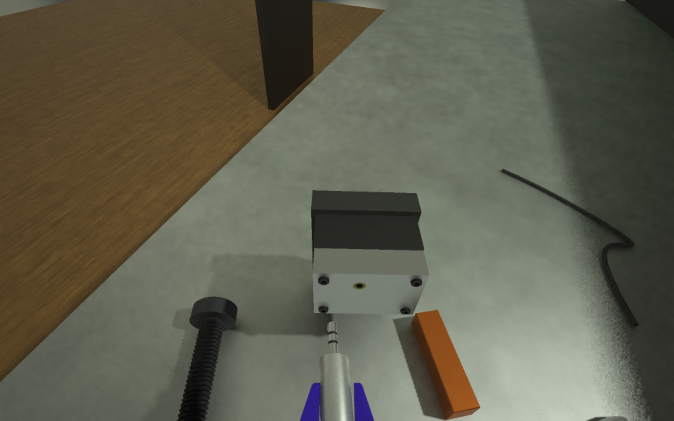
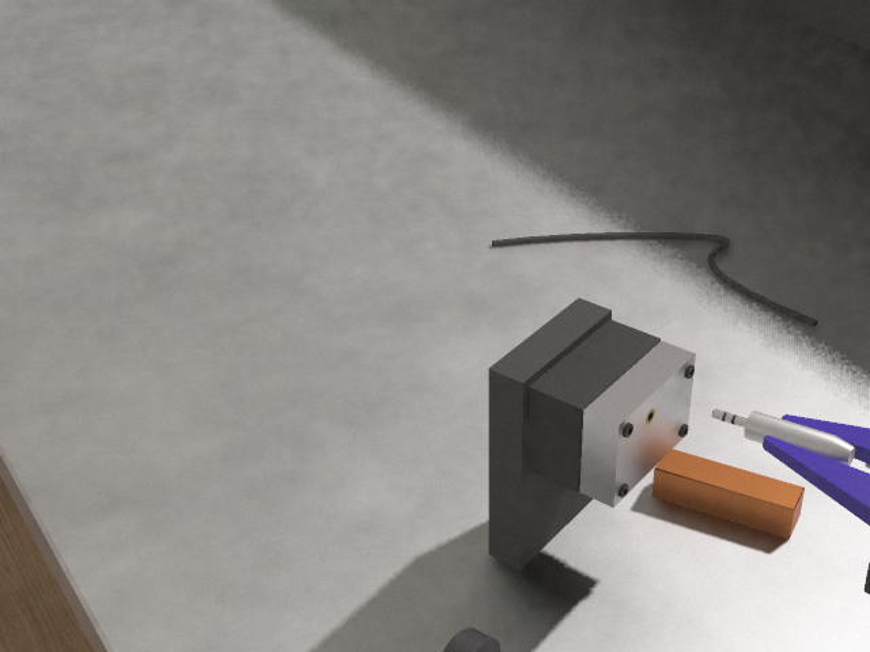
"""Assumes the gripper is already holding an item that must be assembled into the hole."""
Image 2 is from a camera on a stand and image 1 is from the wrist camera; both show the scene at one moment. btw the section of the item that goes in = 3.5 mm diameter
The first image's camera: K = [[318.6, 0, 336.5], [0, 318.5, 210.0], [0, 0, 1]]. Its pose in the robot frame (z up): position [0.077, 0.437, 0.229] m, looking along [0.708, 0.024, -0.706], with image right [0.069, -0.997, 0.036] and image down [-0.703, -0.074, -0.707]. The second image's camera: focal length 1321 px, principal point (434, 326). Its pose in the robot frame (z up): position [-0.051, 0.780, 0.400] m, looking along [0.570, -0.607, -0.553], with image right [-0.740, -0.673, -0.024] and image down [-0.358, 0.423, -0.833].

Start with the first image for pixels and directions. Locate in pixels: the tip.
(331, 322)
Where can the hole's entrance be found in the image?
(359, 285)
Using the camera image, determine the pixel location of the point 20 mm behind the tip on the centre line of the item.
(334, 377)
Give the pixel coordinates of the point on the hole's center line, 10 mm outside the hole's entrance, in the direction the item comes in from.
(360, 303)
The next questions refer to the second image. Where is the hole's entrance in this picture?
(650, 416)
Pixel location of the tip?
(713, 413)
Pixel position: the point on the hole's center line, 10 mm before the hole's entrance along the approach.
(672, 426)
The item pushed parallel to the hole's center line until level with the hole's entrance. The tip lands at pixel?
(634, 381)
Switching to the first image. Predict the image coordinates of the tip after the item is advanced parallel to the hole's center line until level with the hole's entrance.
(332, 255)
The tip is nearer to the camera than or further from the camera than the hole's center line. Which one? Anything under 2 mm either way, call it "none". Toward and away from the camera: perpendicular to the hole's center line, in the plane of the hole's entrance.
Nearer
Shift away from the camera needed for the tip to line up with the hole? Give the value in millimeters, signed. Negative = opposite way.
26.4
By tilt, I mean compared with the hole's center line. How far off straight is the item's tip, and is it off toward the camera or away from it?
3°, away from the camera
